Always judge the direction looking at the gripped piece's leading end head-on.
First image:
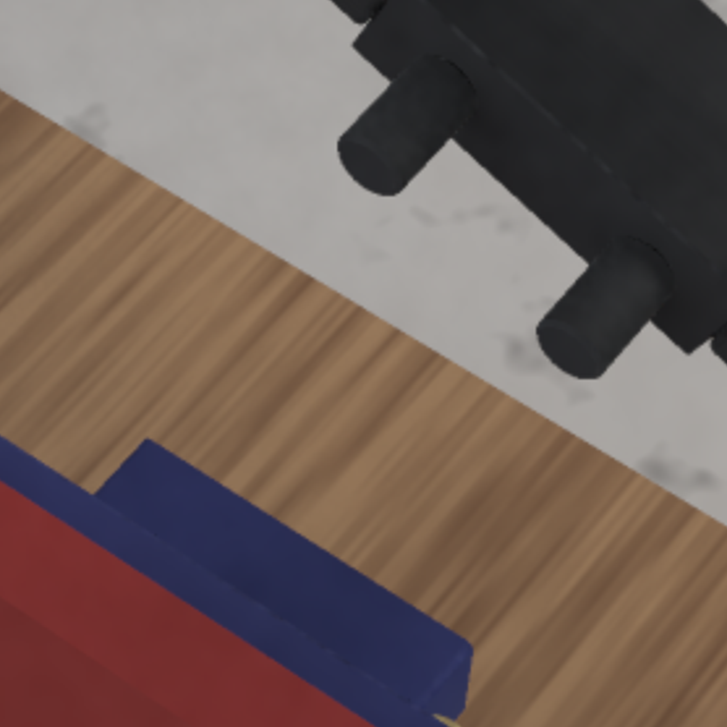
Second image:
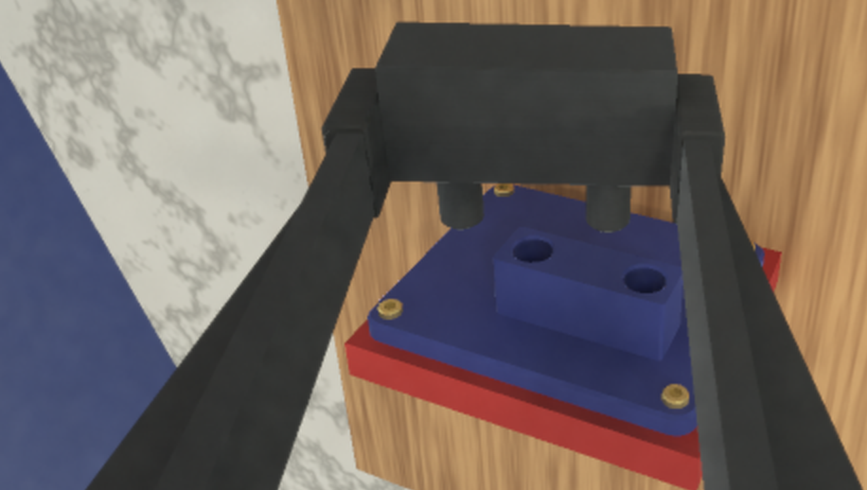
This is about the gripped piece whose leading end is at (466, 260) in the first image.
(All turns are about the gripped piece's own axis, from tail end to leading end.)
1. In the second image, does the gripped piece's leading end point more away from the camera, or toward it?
away
